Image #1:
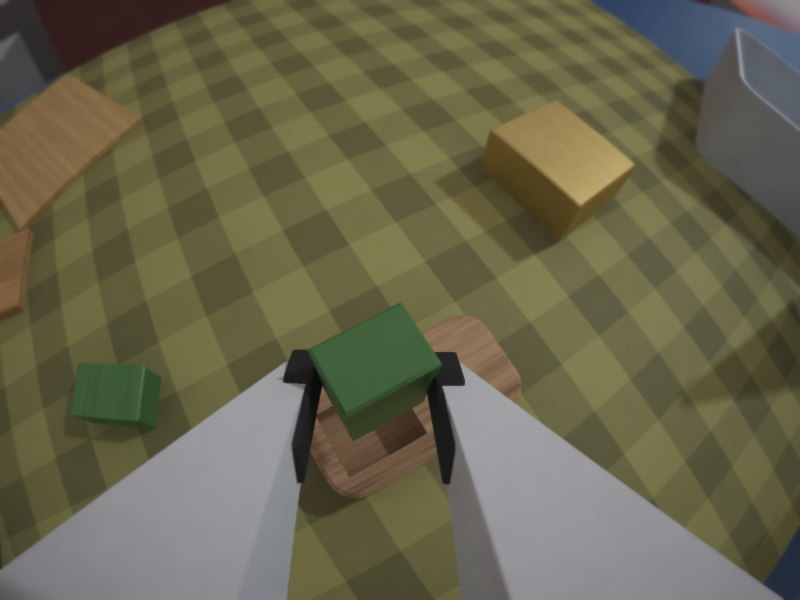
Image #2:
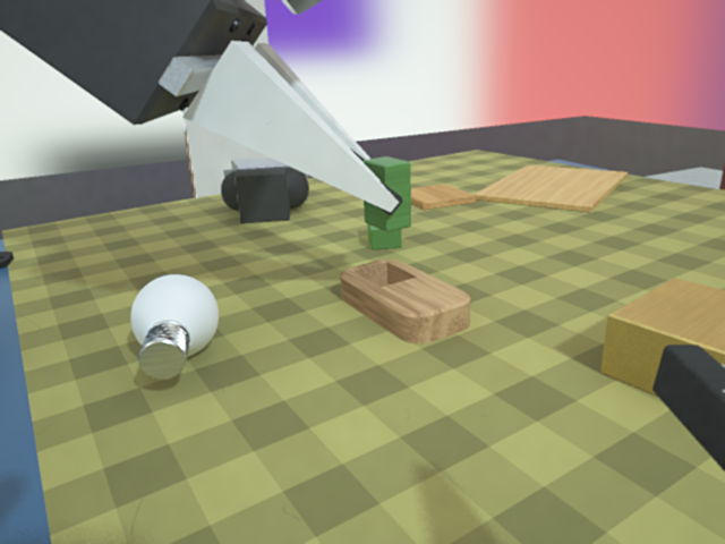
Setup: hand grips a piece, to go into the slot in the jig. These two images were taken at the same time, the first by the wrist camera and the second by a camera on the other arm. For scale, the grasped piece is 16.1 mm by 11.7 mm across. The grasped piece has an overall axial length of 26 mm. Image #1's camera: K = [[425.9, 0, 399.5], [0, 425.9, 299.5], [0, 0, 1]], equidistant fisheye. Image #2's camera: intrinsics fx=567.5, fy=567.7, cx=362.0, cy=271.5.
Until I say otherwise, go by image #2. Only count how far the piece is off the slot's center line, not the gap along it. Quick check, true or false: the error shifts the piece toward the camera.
True

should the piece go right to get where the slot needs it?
no

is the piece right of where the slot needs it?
yes

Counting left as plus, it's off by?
-2.1 mm
